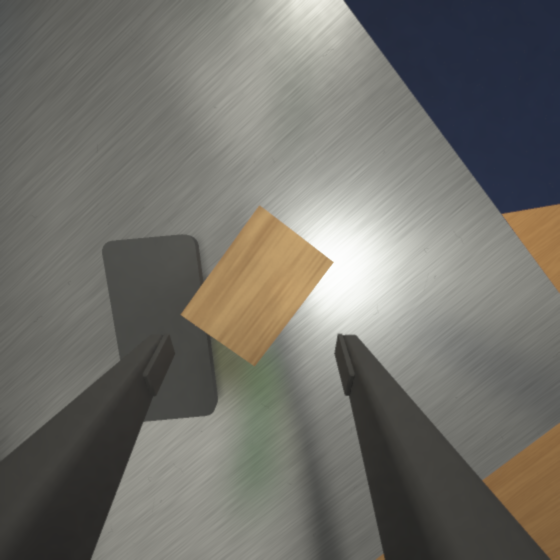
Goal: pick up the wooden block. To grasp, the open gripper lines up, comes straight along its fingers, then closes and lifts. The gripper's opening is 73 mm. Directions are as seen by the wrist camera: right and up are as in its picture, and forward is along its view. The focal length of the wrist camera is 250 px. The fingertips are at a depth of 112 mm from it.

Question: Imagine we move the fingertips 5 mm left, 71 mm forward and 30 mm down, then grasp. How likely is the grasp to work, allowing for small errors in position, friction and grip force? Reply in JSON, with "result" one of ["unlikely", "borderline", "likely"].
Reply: {"result": "unlikely"}

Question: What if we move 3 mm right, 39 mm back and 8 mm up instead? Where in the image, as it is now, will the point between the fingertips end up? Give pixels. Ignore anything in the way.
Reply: (249, 348)

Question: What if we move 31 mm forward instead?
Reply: (260, 329)
